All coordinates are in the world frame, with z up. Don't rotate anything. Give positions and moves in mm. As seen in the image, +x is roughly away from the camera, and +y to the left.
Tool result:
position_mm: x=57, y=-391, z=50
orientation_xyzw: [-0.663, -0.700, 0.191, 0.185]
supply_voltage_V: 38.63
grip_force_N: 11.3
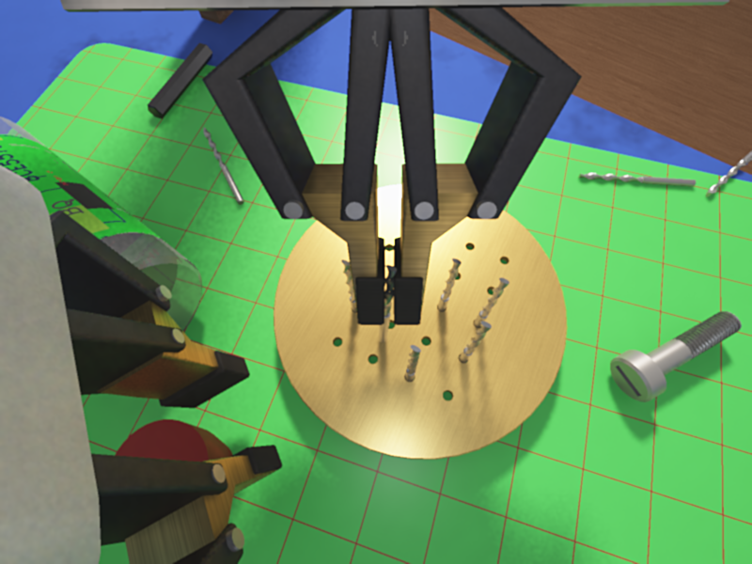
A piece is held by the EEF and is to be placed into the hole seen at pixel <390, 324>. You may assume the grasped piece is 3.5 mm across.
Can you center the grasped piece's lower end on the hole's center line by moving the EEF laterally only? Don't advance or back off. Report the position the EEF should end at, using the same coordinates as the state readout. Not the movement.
x=63, y=-394, z=50

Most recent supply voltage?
38.63 V
